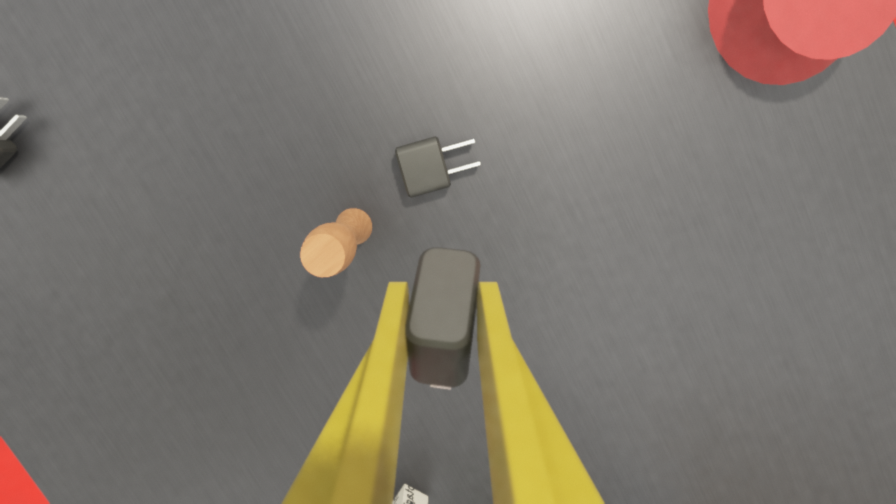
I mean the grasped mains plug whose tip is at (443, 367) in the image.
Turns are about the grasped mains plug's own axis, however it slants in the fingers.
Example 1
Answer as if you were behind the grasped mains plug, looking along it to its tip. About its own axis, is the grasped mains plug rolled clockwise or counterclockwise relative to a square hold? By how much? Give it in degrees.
clockwise, 8 degrees
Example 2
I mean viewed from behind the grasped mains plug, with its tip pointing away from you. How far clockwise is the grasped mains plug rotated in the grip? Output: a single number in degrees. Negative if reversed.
+8
